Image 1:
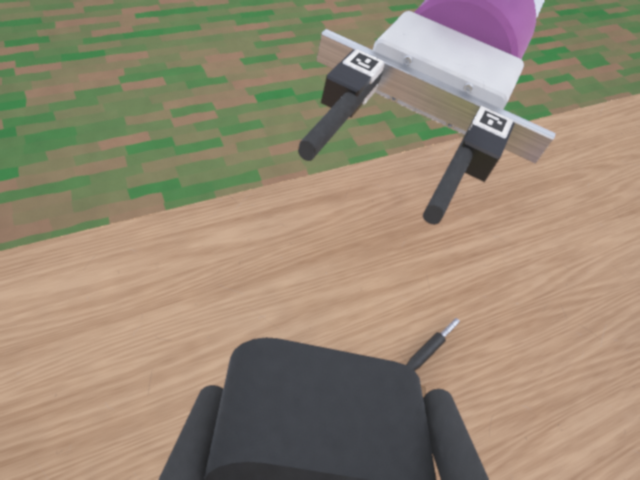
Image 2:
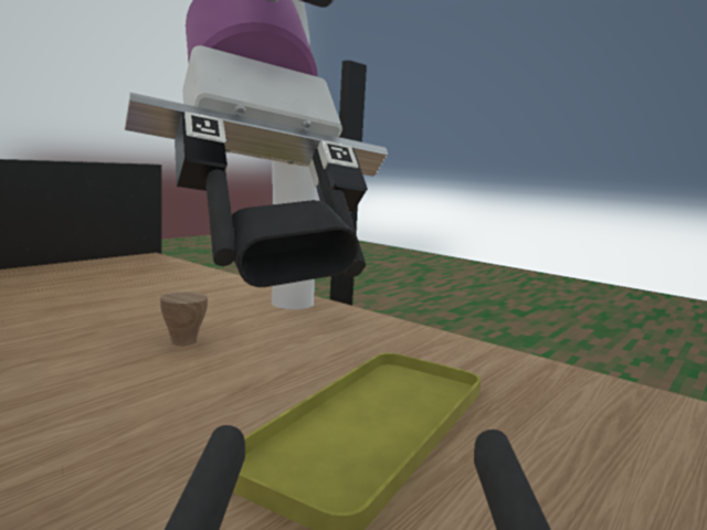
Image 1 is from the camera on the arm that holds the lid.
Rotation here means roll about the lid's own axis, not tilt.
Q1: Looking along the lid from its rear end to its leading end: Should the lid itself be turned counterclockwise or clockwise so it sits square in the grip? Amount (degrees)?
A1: counterclockwise, 15°
